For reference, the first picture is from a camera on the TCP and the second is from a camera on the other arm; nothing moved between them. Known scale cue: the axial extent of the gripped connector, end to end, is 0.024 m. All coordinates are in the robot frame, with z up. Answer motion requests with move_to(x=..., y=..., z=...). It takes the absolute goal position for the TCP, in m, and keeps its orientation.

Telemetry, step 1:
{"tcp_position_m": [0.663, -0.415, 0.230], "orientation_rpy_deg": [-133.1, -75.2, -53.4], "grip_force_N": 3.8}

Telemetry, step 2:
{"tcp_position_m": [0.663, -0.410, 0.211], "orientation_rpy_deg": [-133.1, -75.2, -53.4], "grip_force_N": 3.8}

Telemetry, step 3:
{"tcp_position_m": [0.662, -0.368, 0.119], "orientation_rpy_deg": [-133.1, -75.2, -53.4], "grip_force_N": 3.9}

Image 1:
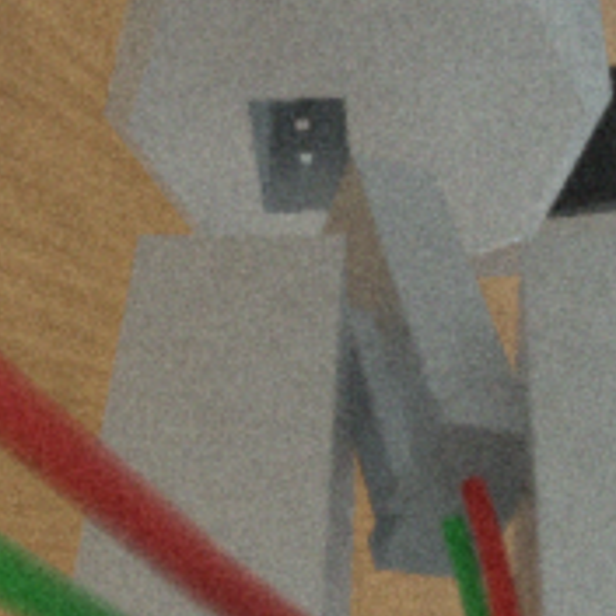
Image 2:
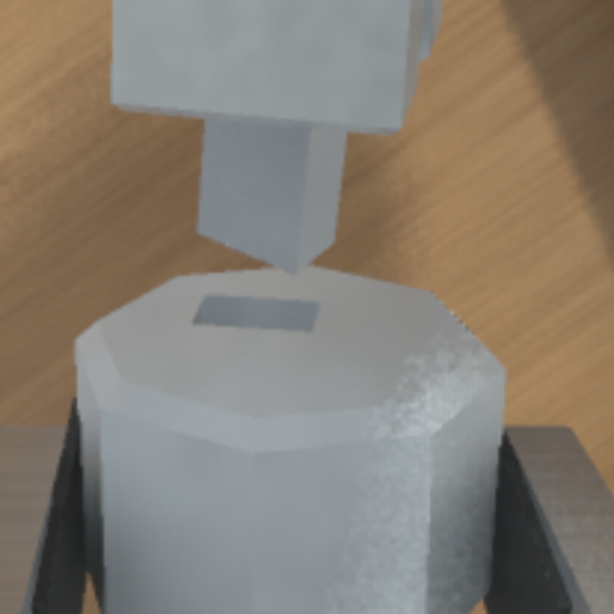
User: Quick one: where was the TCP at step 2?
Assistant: [0.663, -0.410, 0.211]
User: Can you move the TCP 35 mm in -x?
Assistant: move_to(x=0.627, y=-0.368, z=0.119)
